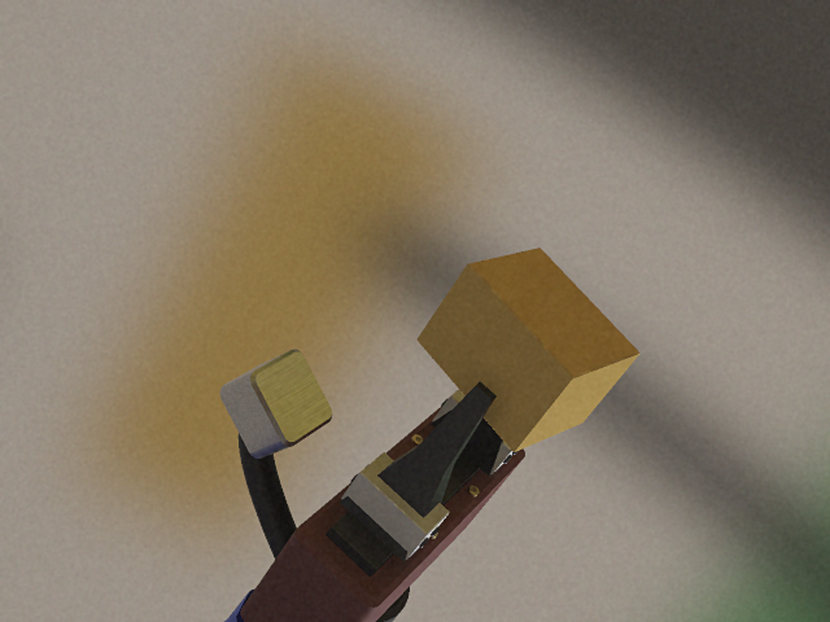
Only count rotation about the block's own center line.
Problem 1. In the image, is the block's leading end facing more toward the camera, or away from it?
toward
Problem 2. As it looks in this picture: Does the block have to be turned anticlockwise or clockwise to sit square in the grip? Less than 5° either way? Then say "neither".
anticlockwise
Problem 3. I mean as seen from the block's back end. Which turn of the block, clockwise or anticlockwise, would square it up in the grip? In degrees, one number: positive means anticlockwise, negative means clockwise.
-13
